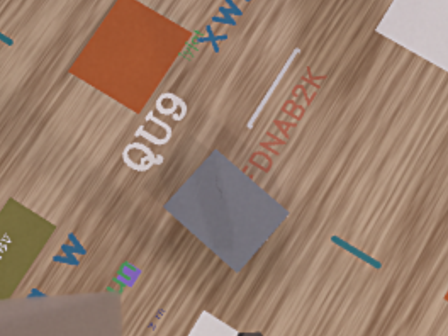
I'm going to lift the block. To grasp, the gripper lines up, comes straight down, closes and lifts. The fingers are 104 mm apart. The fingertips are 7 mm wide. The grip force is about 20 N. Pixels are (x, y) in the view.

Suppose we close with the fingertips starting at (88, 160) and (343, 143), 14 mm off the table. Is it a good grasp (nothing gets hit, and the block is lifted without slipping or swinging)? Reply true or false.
false
